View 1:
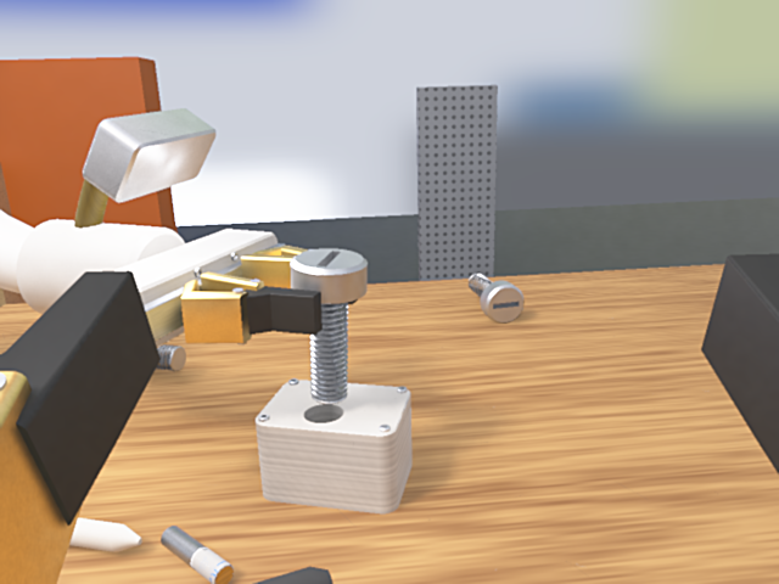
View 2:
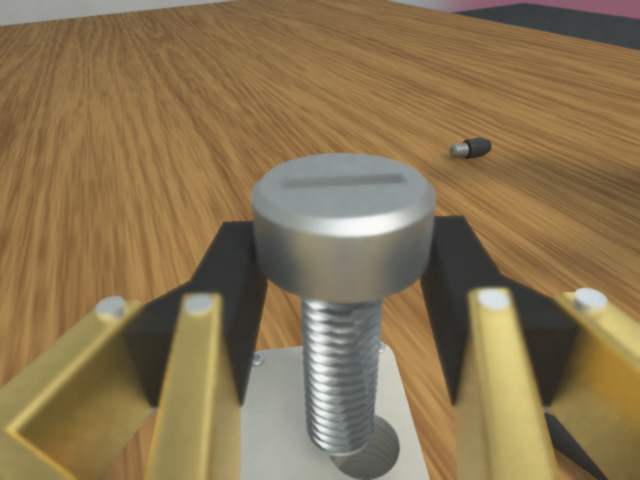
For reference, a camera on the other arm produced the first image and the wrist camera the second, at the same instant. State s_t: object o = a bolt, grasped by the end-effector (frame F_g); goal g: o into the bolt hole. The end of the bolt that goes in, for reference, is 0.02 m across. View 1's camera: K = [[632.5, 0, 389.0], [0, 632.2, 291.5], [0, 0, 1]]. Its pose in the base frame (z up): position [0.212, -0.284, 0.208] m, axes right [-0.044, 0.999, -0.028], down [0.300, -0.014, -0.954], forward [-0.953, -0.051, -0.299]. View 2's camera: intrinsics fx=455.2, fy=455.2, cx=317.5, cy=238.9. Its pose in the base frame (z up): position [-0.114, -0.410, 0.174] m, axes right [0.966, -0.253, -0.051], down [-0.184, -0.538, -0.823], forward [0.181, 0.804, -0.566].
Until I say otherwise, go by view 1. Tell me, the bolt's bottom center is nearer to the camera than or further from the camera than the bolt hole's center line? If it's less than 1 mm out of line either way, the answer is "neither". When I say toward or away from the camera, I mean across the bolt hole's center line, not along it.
further

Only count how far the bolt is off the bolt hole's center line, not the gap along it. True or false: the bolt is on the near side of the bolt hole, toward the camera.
False

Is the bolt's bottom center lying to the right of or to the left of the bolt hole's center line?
right

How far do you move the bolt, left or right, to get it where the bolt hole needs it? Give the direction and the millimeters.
3.5 mm left

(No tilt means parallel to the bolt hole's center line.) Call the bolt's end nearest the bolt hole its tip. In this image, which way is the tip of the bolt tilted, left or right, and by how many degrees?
Left, 3 degrees

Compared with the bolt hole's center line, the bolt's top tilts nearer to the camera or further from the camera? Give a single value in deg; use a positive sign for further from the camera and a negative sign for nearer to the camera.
-3

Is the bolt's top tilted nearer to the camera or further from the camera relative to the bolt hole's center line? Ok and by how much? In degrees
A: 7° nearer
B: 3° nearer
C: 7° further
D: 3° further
B
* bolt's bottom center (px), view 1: (329, 395)
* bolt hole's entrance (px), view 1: (323, 413)
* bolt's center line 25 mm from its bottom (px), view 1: (329, 353)
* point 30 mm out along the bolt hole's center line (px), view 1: (320, 361)
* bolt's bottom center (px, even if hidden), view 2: (340, 427)
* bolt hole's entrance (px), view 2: (363, 443)
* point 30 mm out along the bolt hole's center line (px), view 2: (364, 378)
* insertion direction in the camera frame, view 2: [0.05, 0.82, 0.57]
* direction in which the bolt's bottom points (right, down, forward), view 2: [0.02, 0.86, 0.50]
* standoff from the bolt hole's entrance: 7.2 mm
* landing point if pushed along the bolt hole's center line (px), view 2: (340, 442)
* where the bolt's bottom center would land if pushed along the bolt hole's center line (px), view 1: (330, 407)

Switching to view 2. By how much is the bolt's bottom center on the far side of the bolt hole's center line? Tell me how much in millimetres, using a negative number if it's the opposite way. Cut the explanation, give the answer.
0.5

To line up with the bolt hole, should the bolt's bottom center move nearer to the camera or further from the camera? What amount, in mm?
0.5 mm nearer
